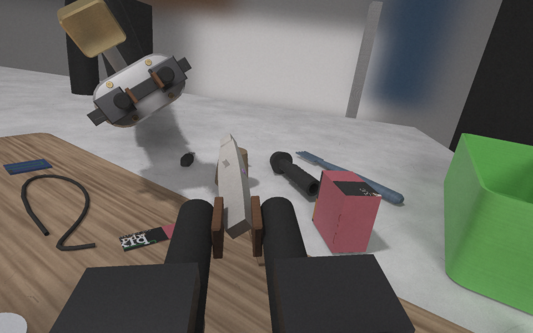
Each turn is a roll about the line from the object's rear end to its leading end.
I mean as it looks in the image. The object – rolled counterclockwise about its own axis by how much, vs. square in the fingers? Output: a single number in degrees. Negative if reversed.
32
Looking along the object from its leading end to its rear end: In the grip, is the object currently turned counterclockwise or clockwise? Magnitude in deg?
clockwise, 32 degrees
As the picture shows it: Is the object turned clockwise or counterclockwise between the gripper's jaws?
counterclockwise
